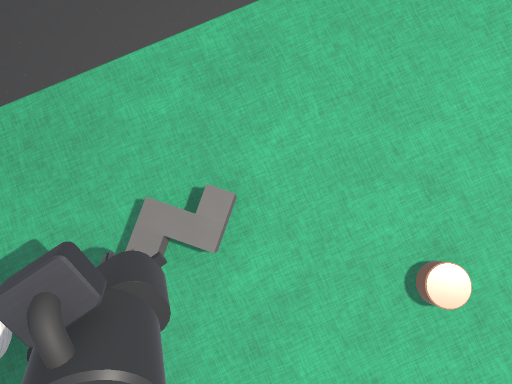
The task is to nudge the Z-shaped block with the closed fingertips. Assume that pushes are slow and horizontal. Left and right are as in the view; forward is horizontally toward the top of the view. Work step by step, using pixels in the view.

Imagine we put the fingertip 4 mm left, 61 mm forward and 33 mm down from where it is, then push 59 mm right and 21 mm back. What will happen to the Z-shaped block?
Center of mass: (182, 225)
Path: (120, 191) to (179, 211)
Looking along the push, its line passes 11 mm left of the center of mass.
Pushing on the left turns it clockwise.
Answer: It slides, and turns clockwise by about 20° (seen from above).
